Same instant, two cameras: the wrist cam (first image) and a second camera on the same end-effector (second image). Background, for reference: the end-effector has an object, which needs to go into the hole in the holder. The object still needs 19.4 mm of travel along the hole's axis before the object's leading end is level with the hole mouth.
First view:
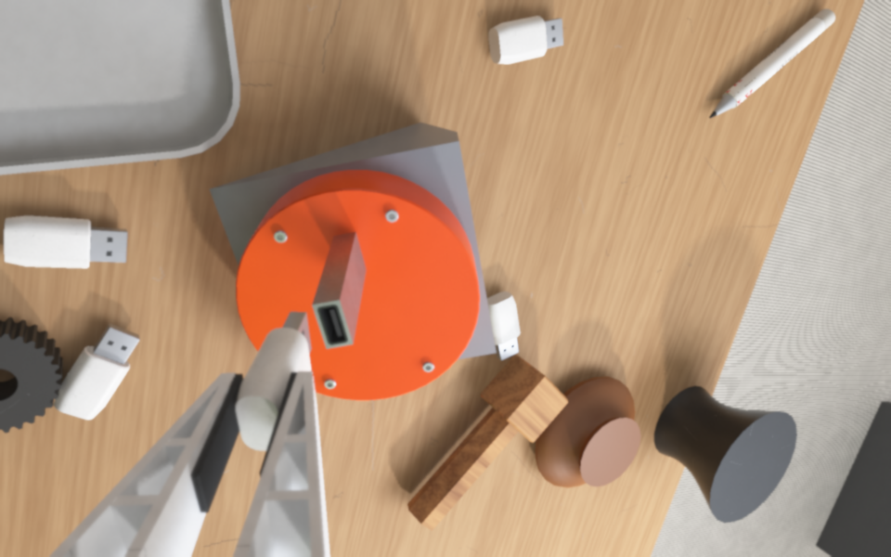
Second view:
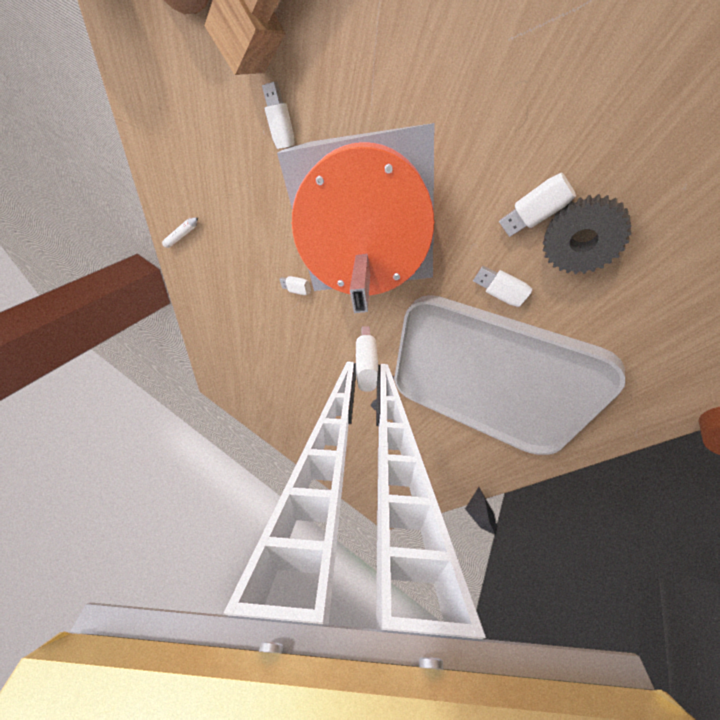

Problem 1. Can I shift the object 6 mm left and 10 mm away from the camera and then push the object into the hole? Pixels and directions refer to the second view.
No. That move goes the wrong way. Swing the object's rear end 4° left, pivoting on its tip. Twist it 10° counterclockwise, as seen from its rear end. Move the object 6 mm left and 10 mm toward the camera. Then guide it straight in.
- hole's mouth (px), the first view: (332, 325)
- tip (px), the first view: (300, 330)
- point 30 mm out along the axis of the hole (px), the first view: (318, 385)
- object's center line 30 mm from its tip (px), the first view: (268, 402)
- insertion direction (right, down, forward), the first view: [-0.04, -0.46, 0.89]
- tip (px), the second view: (365, 334)
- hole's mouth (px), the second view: (358, 301)
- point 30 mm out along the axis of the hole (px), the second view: (355, 330)
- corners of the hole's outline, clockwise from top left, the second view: (353, 292), (361, 291), (364, 309), (356, 310)
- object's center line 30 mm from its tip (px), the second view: (367, 370)
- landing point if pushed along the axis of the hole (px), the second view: (366, 316)
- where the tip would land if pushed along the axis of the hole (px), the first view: (312, 295)
